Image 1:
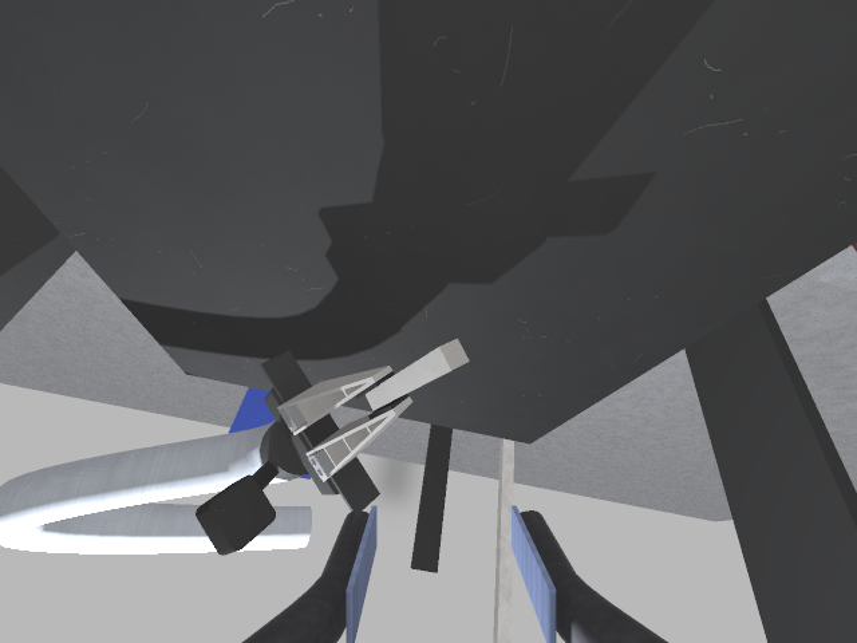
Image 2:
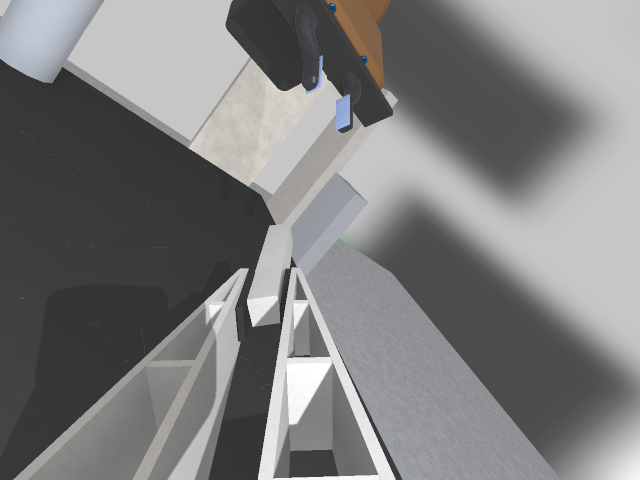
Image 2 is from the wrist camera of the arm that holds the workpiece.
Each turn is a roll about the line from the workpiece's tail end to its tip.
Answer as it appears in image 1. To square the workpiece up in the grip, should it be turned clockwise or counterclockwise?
counterclockwise
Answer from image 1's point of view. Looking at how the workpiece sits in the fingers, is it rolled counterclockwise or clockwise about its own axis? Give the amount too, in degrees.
clockwise, 7.9 deg
